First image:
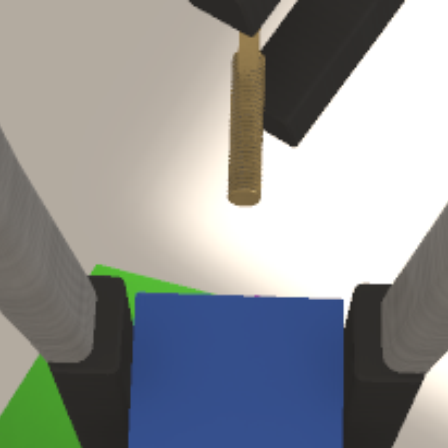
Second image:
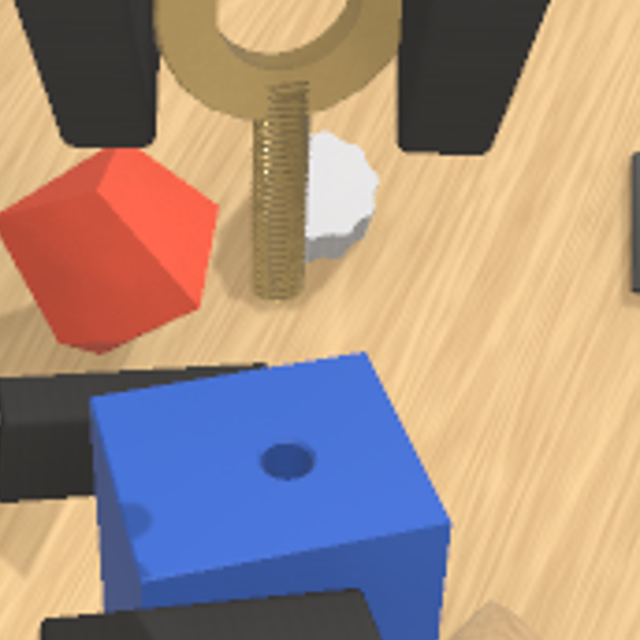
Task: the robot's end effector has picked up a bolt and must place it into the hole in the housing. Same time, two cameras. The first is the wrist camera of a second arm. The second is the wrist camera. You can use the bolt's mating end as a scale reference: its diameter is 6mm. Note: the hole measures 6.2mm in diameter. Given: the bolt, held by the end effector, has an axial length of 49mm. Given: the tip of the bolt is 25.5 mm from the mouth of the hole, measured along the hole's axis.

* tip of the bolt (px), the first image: [244, 199]
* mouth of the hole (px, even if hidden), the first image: [244, 343]
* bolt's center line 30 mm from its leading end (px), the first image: [248, 43]
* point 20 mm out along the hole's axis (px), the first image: [247, 232]
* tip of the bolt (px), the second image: [276, 287]
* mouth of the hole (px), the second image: [286, 458]
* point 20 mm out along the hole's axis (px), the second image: [290, 328]
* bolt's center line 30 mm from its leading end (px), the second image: [284, 47]
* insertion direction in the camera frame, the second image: [0.00, 0.81, 0.59]
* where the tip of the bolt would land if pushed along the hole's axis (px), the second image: [272, 456]
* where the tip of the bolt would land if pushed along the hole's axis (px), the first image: [240, 339]
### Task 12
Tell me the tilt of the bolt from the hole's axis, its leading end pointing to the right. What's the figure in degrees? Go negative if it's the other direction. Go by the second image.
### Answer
0
